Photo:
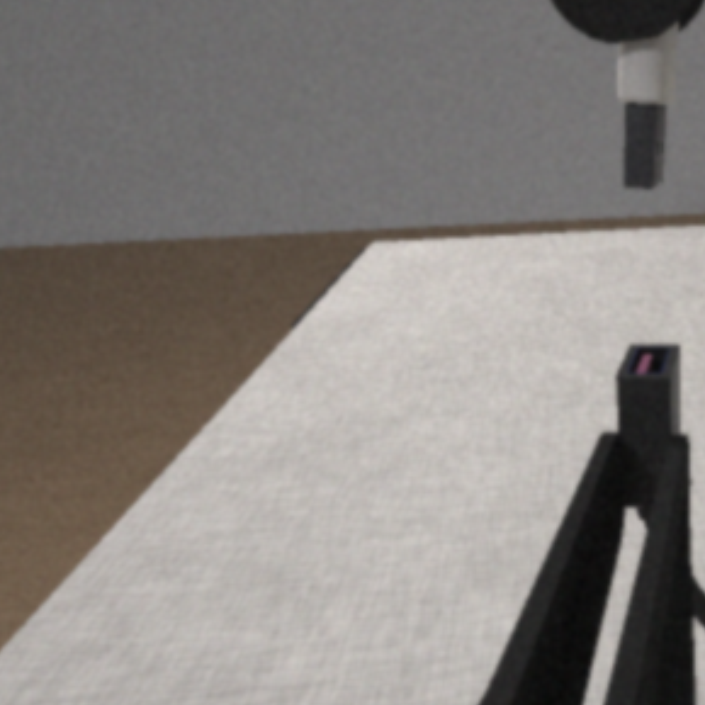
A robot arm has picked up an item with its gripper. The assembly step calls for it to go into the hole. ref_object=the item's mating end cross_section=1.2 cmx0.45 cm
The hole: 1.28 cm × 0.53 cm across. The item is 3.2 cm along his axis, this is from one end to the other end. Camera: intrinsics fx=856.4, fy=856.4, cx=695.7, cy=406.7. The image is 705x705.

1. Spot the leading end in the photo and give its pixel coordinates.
[644, 185]

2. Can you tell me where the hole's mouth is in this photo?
[649, 360]

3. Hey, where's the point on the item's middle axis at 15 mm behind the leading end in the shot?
[647, 81]

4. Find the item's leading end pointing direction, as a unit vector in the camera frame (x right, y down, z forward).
[-0.06, 0.94, 0.34]

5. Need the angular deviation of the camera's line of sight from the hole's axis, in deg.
70°

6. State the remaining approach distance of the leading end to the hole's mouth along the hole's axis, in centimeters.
2.9 cm

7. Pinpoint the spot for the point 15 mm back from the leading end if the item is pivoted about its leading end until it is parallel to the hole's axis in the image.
[641, 81]

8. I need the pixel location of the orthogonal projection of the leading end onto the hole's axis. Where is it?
[644, 185]

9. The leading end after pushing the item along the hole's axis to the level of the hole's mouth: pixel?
[649, 360]

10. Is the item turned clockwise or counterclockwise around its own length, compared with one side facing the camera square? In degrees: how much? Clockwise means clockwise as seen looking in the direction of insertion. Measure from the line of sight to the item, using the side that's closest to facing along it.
clockwise, 9°

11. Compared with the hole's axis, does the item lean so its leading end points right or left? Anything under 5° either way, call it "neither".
neither

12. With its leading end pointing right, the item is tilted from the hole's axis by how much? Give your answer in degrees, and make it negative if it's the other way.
-4

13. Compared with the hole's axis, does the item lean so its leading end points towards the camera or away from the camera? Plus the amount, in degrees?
towards, 3°

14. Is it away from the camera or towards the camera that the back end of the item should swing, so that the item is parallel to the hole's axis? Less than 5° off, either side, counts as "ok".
ok

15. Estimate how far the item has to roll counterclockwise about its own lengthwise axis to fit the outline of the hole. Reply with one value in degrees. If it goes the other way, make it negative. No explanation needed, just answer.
1
